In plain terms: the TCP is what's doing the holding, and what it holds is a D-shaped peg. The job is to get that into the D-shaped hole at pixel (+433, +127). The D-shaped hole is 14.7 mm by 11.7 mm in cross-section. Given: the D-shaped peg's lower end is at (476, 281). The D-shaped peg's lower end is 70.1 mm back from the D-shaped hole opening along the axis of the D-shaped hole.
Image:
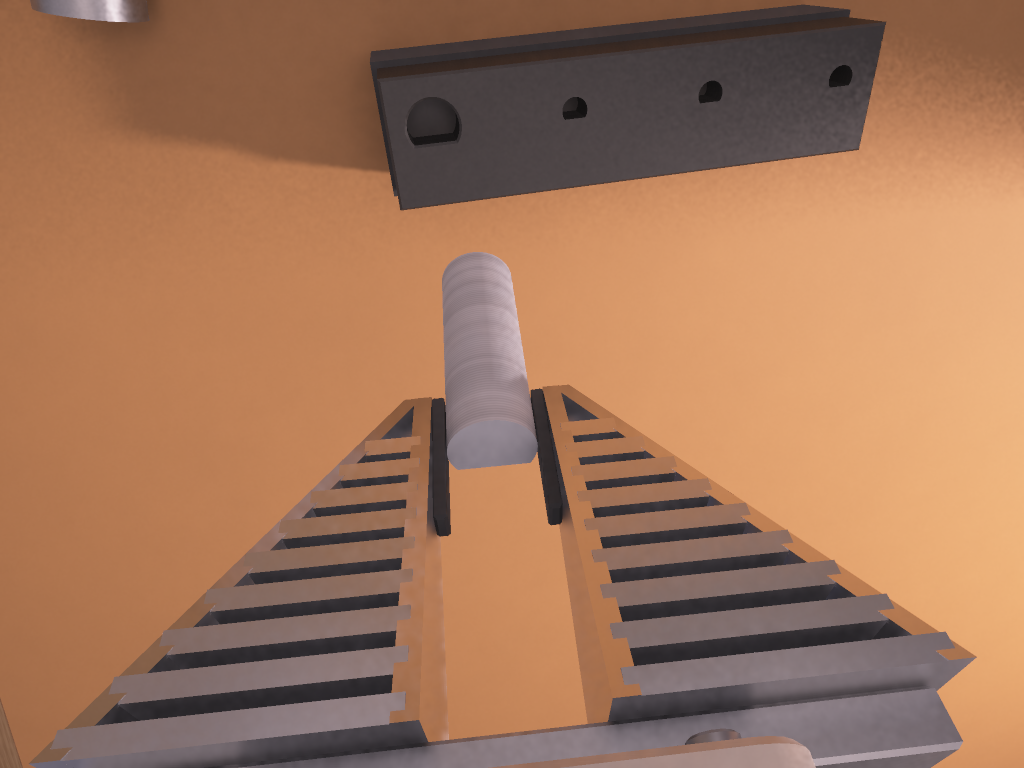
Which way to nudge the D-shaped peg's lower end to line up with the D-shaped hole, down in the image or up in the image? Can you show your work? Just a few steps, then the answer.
Tip at (476, 281), D-shaped hole at (433, 127)
Gap along the axis ≈ 70.1 mm
Pushed straight in, it lands at (447, 183)
Its miss has a component of 56.4 px down in the image
Scale that way ≈ 3.6 px/mm
Offset = 56.4 / 3.6 = 15.7 mm
So: up
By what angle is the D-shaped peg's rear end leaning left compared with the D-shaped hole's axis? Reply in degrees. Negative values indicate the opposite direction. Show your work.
Tip at (476, 281)
30 mm back along its center line: (486, 385)
If it were straight, that would be at (499, 355)
The difference has a component of 12.6 px left
At about 5.9 px/mm, that's 12.6 / 5.9 = 2.1 mm
Its rear end leans asin(2.1 / 30) = 4° that way, so its tip points right
So: +4
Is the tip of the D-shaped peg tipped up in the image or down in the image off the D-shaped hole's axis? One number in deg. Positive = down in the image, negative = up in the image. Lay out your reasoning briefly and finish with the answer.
Tip at (476, 281)
30 mm back along its center line: (486, 385)
If it were straight, that would be at (499, 355)
The difference has a component of 31.2 px down in the image
At about 5.03 px/mm, that's 31.2 / 5.03 = 6.2 mm
Its rear end leans asin(6.2 / 30) = 12° that way, so its tip points up in the image
So: -12
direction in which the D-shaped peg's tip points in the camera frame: [-0.09, -0.71, 0.70]
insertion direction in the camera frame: [-0.17, -0.54, 0.82]
